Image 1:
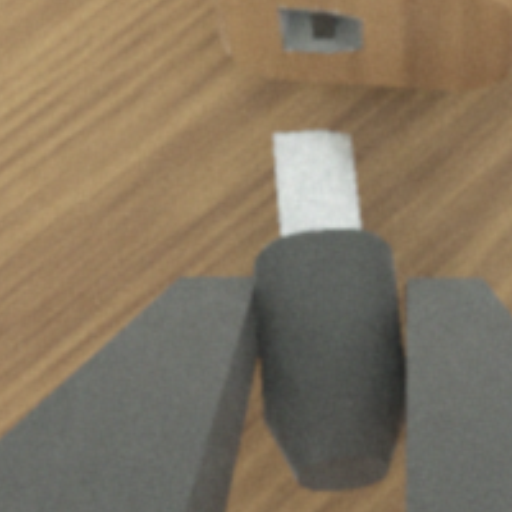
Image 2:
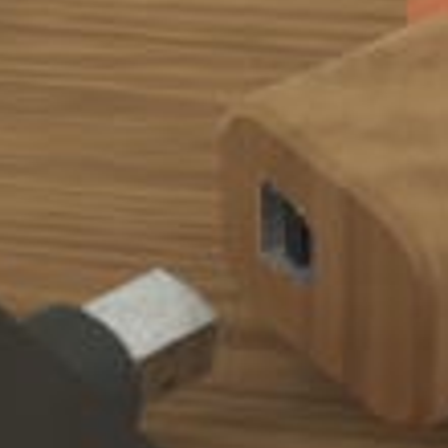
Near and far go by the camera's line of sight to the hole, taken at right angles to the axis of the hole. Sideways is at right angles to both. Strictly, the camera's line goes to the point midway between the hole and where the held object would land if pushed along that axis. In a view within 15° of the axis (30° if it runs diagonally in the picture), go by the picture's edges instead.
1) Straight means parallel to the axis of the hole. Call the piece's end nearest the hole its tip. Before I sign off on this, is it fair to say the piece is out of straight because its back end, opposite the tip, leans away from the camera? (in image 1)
No
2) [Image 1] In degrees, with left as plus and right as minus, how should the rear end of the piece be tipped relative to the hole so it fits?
+10°
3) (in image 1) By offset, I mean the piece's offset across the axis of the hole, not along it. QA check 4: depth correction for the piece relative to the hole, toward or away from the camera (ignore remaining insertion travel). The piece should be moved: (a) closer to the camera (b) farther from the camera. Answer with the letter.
a
